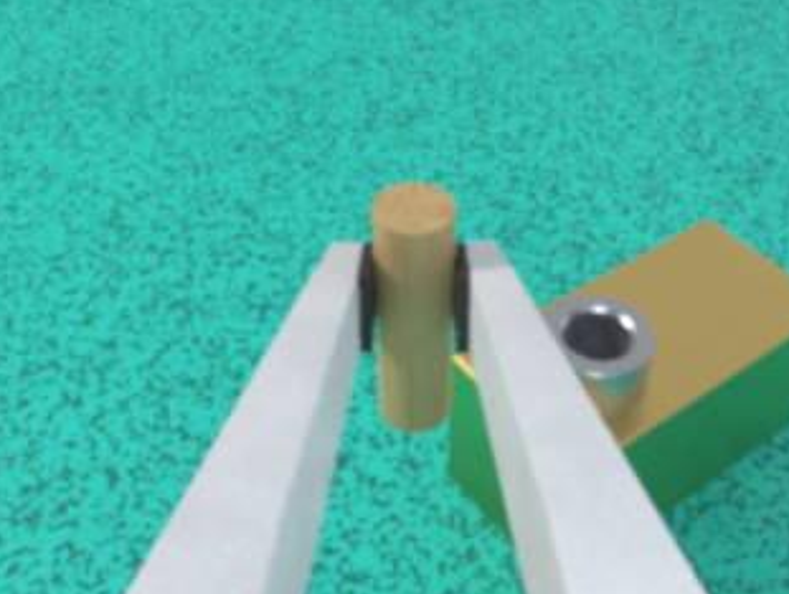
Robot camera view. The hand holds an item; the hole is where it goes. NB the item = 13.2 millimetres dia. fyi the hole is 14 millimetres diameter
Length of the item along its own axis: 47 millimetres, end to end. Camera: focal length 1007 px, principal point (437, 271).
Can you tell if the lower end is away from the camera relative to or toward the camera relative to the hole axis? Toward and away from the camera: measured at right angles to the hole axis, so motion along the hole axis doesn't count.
Toward
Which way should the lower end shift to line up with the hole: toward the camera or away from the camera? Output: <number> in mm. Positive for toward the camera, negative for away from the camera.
-24
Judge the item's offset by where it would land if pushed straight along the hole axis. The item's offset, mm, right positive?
-34 mm
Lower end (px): (415, 405)
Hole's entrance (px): (598, 333)
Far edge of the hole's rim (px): (598, 309)
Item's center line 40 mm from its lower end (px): (414, 242)
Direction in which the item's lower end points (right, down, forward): [-0.01, 0.74, 0.67]
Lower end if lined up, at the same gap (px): (598, 332)
